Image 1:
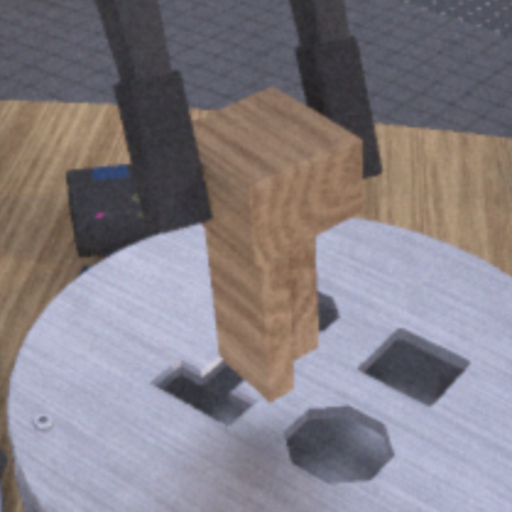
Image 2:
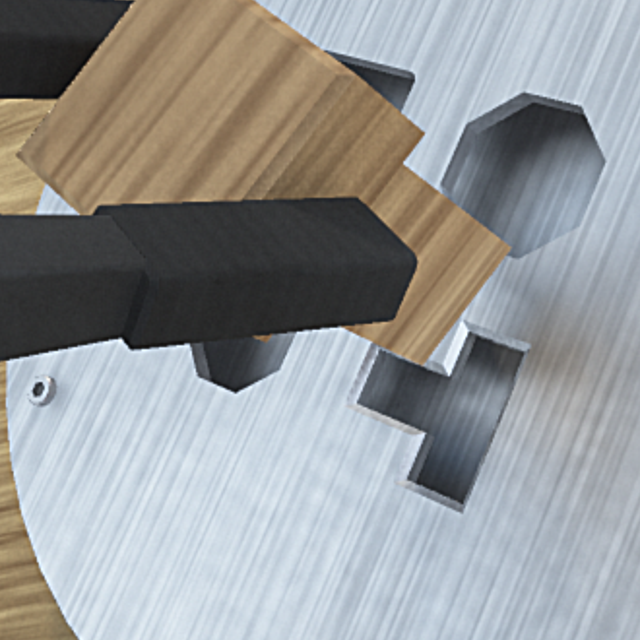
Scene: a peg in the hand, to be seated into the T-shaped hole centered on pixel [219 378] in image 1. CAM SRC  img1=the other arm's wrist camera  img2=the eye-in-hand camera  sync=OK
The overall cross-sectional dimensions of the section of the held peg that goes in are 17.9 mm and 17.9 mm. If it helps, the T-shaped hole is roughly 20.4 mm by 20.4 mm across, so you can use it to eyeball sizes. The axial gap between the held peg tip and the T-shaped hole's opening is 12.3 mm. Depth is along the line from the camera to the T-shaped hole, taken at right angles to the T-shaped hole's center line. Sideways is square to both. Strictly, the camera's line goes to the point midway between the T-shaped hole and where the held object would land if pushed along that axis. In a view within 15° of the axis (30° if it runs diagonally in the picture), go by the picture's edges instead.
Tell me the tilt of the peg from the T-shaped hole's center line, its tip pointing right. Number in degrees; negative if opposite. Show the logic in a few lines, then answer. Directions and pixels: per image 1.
Tip at [277, 359]
50 mm back along its center line: [264, 161]
If it were straight, that would be at [290, 151]
The difference has a component of 25.9 px left
At about 5.51 px/mm, that's 25.9 / 5.51 = 4.7 mm
Its rear end leans asin(4.7 / 50) = 5° that way, so its tip points right
=> 5

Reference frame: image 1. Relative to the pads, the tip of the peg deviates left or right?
right

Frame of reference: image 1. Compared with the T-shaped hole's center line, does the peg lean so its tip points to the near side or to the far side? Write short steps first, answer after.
If it were straight, the peg would be seen about 49° from end-on
It's seen about 45° from end-on
Its rear end leans 49 - 45 = 4° to the near side, so its tip points to the far side
=> far side

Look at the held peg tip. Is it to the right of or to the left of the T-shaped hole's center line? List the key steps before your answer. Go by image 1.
Tip at [277, 359], T-shaped hole at [219, 378]
Gap along the axis ≈ 12.3 mm
Pushed straight in, it lands at [274, 402]
Its miss has a component of 56.4 px right
Scale that way ≈ 4.52 px/mm
Offset = 56.4 / 4.52 = 12.5 mm
=> right

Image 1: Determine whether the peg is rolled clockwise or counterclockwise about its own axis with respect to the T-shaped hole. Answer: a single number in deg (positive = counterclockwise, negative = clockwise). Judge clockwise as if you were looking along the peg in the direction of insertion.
-17

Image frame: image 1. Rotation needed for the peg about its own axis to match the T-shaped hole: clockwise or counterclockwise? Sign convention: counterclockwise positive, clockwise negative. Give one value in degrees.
17

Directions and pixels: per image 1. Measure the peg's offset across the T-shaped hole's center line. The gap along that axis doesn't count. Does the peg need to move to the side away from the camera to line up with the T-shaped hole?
Yes

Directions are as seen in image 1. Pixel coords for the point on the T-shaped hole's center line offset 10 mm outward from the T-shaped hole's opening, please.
[220, 344]

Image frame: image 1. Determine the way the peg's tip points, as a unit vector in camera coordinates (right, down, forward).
[0.18, 0.68, 0.71]

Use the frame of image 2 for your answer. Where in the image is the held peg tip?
[415, 265]

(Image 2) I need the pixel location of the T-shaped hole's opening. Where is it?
[425, 399]

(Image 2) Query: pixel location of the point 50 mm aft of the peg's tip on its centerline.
[209, 135]

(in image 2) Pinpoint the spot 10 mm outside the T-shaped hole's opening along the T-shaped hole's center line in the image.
[388, 380]

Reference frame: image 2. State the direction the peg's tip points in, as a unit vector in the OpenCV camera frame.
[0.36, 0.32, 0.88]

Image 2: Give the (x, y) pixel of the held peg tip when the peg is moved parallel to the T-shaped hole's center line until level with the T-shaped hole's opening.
[459, 294]

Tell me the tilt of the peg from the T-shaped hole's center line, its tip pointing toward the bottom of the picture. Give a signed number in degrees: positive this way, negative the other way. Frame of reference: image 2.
-1

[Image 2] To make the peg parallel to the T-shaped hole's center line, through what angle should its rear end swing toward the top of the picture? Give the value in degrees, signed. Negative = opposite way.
1
